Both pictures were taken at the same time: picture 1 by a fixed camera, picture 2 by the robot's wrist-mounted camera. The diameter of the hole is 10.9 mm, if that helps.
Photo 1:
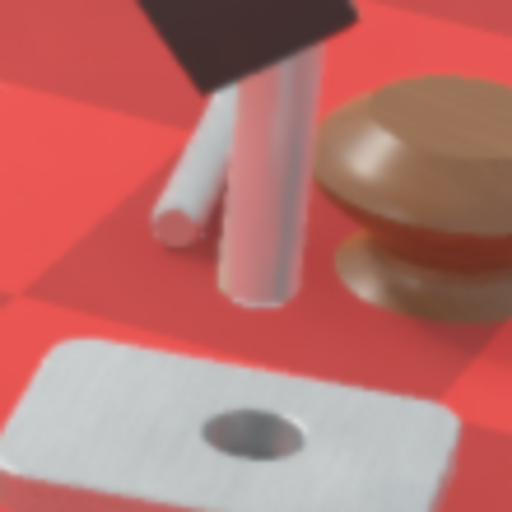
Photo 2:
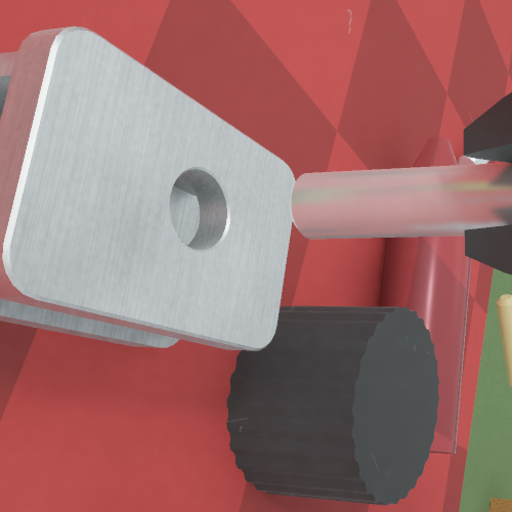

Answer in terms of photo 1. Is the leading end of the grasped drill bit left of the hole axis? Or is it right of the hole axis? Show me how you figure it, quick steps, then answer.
Leading end at [257, 292], hole at [254, 433]
Gap along the axis ≈ 16.7 mm
Pushed straight in, it lands at [243, 432]
Its miss has a component of 11.0 px left
Scale that way ≈ 9.57 px/mm
Offset = 11.0 / 9.57 = 1.1 mm
Answer: Left
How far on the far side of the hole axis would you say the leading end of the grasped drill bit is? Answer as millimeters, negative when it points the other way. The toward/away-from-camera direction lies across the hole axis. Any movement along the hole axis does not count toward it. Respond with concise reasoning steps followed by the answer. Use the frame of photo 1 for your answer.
Photo 1: leading end at [257, 292], hole at [254, 433]
Photo 2: leading end at [304, 206], hole at [201, 209]
Let g be the gap along the axis, d the offset away from photo 1's camera, and s the offset to the right in photo 1
s ≈ -1.1 mm
In photo 1 it looks 14.4 mm out along the axis: 0.87 g + 0.49 d = 14.4
In photo 2 it looks 0.0 mm across the axis (down is positive): -0.98 d + 0.19 s = 0.0
Solving: g = 16.7 mm, d = -0.2 mm
Answer: -0.2
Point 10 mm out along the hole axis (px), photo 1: [263, 349]
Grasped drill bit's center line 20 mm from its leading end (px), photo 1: [276, 117]
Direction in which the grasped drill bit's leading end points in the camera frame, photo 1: [-0.13, 0.89, 0.45]
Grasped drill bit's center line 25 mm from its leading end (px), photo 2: [491, 199]
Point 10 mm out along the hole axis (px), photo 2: [265, 207]
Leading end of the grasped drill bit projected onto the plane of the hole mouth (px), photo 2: [195, 210]
